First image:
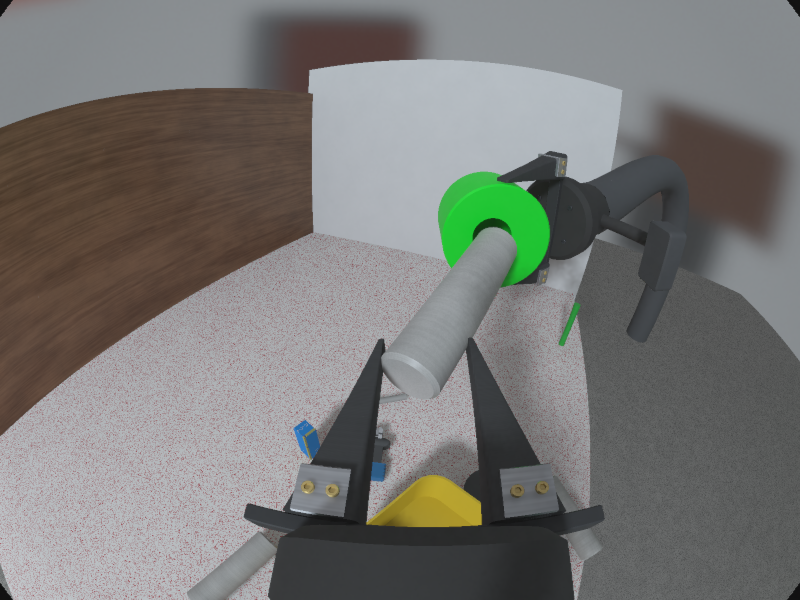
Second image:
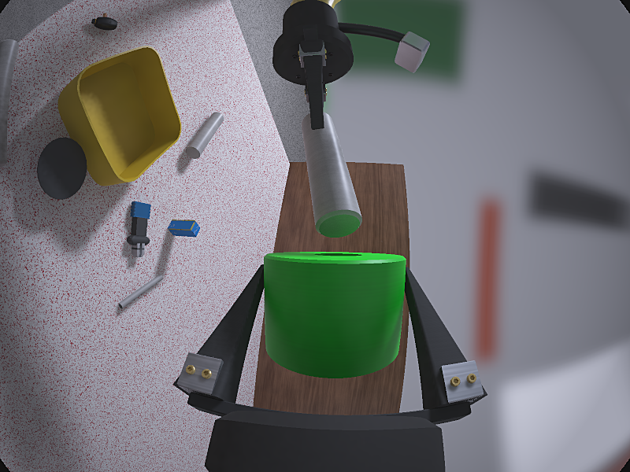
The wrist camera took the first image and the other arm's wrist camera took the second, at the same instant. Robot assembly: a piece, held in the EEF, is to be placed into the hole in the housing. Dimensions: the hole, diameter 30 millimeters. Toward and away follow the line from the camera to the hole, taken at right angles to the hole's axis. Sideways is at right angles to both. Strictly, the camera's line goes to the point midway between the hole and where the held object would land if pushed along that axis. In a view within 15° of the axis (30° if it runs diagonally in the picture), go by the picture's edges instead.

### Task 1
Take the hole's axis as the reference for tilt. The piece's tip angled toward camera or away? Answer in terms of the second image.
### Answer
toward

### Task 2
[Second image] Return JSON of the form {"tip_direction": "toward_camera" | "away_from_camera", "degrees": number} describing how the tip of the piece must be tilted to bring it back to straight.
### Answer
{"tip_direction": "away_from_camera", "degrees": 29}

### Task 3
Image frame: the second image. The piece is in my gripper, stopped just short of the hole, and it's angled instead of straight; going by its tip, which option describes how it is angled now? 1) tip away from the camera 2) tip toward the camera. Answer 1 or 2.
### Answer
2

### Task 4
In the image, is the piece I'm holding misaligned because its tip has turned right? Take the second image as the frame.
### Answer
Yes

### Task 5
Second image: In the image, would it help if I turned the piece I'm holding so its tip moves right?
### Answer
No

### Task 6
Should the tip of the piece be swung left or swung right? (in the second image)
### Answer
It should be swung left.
